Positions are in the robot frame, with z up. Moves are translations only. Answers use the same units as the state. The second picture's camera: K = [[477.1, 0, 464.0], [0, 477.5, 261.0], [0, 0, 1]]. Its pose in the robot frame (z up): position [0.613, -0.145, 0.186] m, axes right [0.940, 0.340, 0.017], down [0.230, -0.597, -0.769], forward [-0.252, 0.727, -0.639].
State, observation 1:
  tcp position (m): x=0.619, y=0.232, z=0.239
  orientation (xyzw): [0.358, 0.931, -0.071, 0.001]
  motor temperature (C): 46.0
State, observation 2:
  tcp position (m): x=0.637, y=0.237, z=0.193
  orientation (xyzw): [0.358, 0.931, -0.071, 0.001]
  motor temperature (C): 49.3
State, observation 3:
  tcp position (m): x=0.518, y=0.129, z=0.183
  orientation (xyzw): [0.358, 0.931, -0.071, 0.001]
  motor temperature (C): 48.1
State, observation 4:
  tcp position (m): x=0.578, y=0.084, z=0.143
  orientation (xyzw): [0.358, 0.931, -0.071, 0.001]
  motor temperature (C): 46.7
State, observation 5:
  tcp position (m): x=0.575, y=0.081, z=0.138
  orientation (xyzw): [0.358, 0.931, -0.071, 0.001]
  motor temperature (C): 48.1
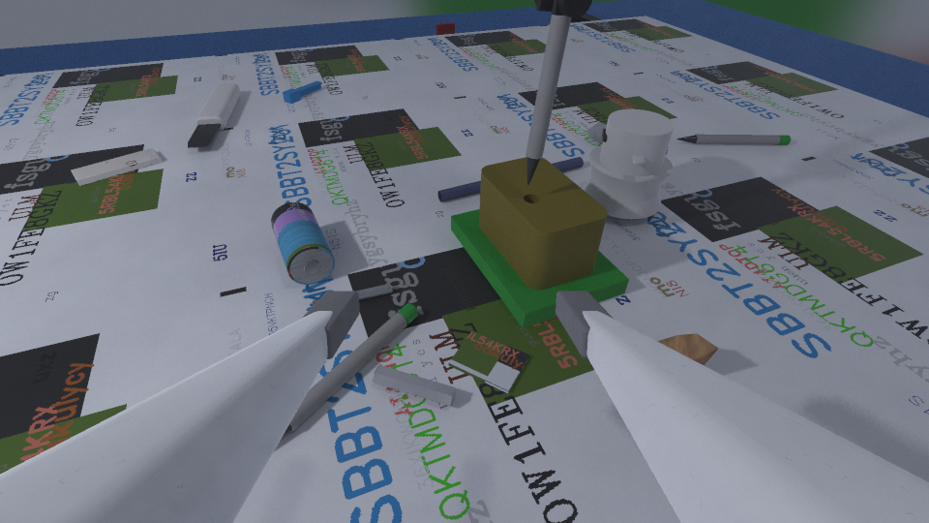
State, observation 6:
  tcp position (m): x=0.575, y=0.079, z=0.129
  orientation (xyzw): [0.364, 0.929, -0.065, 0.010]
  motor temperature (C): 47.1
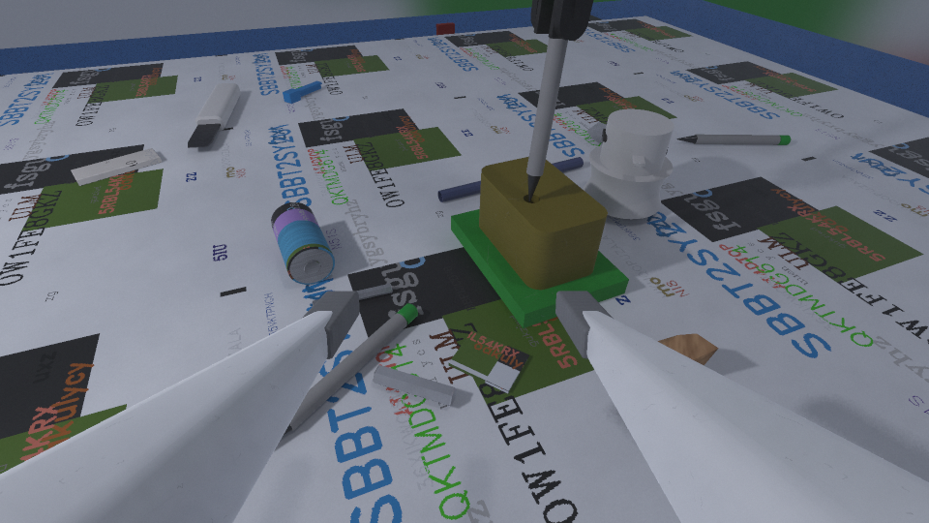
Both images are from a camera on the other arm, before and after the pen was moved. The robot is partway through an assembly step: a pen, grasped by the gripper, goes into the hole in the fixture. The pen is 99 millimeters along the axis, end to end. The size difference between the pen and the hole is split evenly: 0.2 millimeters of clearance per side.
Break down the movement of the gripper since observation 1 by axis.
x=-0.044, y=-0.153, z=-0.110

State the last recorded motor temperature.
47.1 C
